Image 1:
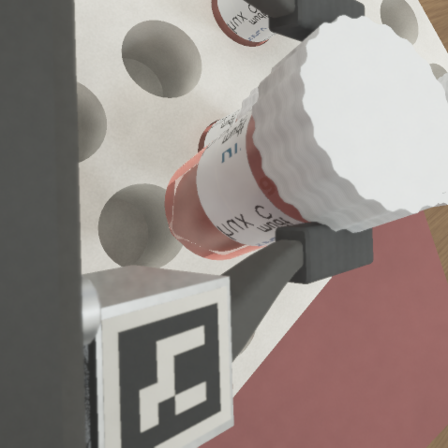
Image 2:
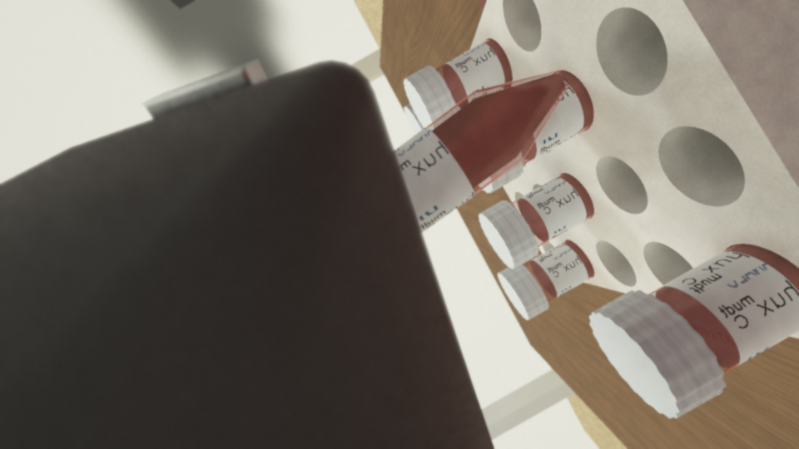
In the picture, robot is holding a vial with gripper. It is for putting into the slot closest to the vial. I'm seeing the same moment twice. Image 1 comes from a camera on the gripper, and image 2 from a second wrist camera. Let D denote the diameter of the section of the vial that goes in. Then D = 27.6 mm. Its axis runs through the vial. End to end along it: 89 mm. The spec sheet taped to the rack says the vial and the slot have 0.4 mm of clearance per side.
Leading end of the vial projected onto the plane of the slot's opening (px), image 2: (620, 46)
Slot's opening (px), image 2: (628, 54)
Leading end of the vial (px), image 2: (561, 80)
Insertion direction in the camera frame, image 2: [0.87, -0.49, 0.00]

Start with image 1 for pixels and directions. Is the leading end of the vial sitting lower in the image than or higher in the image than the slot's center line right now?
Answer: Lower
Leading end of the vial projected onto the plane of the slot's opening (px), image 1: (155, 232)
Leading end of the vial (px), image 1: (181, 227)
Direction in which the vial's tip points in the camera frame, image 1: [-0.61, 0.30, 0.73]

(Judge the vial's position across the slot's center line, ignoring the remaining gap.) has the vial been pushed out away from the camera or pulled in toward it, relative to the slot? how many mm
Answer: pushed out away from the camera, 2.8 mm

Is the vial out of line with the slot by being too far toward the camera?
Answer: No
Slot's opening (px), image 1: (145, 226)

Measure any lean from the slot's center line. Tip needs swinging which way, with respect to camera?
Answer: Away from the camera.

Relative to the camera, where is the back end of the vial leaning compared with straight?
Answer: Away from the camera
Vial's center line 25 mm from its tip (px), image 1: (218, 206)
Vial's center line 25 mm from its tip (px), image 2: (496, 127)

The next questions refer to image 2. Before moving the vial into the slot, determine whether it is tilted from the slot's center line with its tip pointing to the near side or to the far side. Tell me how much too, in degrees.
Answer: 4° to the near side

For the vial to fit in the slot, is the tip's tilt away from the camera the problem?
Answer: No
